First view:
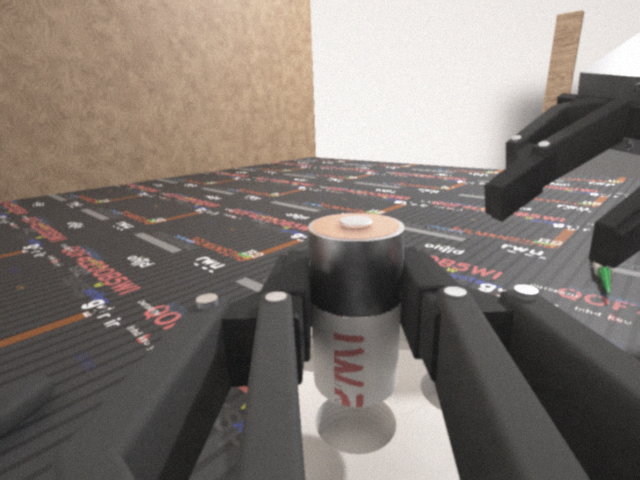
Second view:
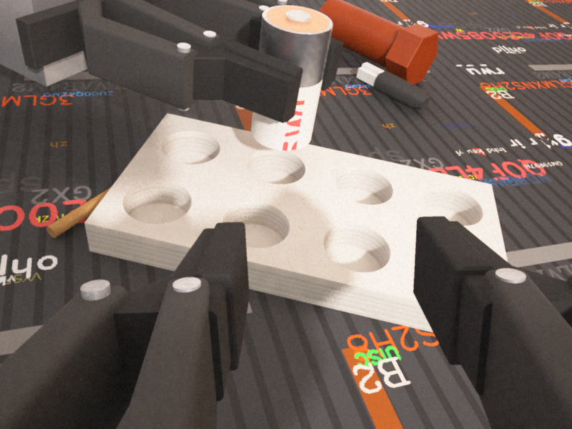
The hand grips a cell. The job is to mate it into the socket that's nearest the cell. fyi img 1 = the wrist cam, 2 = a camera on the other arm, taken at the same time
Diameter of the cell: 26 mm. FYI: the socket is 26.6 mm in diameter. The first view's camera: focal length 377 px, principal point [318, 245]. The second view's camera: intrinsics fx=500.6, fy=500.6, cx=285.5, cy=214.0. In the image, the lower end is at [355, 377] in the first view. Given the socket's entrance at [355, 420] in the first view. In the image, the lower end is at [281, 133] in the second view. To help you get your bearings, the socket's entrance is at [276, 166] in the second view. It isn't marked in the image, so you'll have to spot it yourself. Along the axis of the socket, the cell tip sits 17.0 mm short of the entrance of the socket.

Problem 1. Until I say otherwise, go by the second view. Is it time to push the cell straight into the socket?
Yes. It's lined up and straight, so guide it straight in.
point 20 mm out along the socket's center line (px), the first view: [355, 369]
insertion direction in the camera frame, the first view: [0.03, 0.94, 0.33]
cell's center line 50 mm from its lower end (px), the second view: [298, 18]
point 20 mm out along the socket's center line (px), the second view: [282, 128]
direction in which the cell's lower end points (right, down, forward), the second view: [-0.13, 0.74, 0.66]
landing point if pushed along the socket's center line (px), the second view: [276, 165]
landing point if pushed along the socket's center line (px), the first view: [355, 420]
